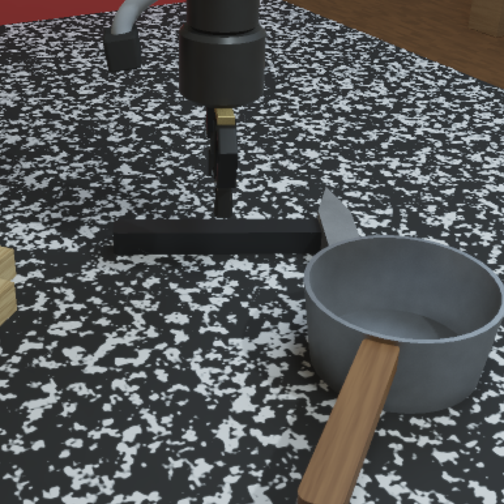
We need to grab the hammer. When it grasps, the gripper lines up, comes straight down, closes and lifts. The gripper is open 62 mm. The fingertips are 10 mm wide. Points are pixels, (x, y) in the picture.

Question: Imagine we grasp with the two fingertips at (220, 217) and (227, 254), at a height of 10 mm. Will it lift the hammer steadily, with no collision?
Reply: No
